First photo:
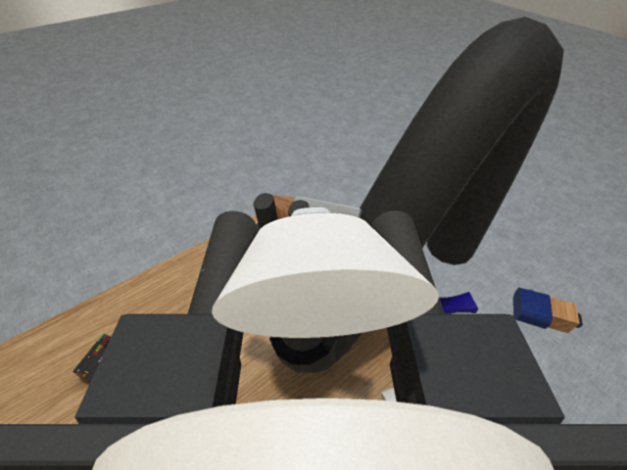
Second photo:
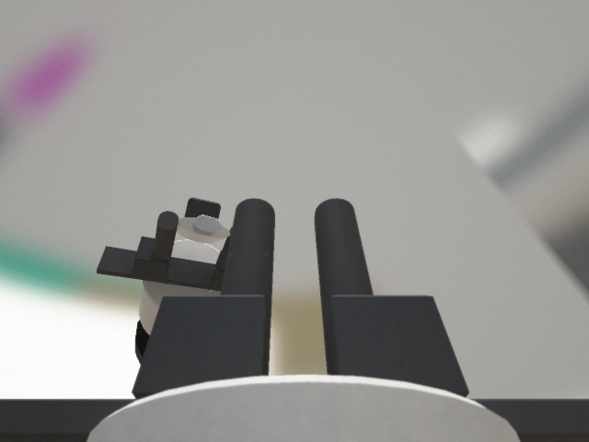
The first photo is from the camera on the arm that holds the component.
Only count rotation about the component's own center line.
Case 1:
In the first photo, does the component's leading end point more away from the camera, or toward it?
away
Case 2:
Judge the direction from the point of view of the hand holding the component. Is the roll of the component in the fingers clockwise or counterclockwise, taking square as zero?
counterclockwise
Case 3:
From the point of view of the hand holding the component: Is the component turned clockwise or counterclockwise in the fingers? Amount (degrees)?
counterclockwise, 4°
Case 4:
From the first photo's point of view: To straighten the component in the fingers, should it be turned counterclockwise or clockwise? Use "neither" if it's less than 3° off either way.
clockwise
